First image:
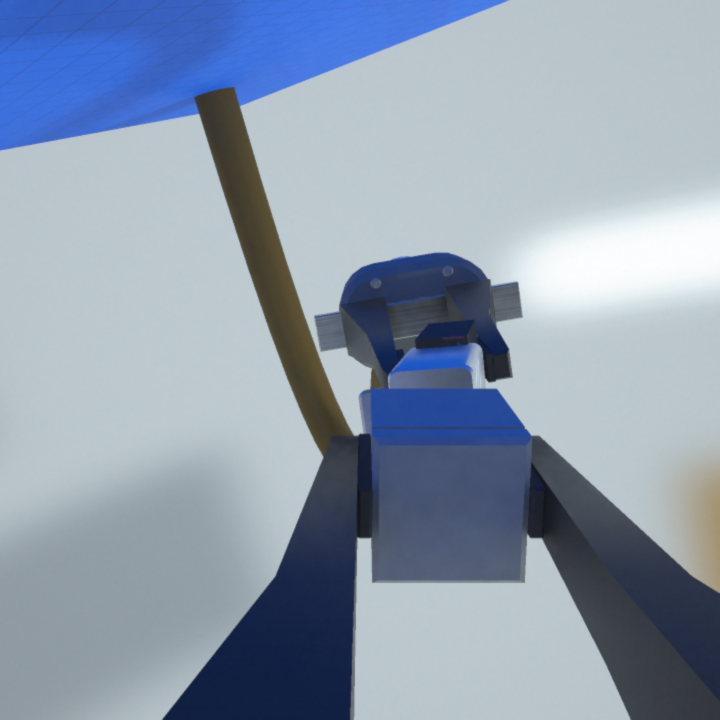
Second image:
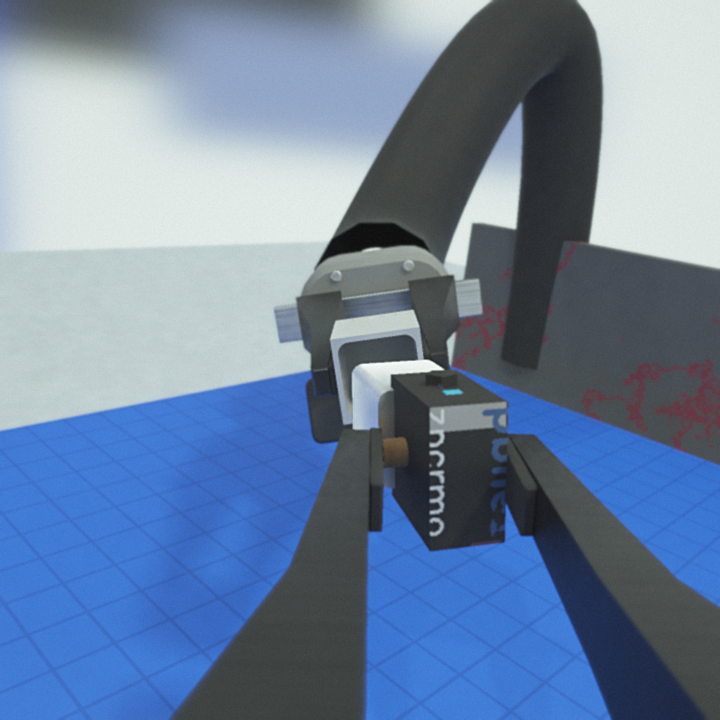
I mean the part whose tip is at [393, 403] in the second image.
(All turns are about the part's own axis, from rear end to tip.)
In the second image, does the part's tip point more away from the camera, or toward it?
away
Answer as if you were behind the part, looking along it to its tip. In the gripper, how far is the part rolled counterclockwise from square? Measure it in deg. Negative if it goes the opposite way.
3
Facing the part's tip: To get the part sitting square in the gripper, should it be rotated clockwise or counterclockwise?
counterclockwise
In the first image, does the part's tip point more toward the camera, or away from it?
toward
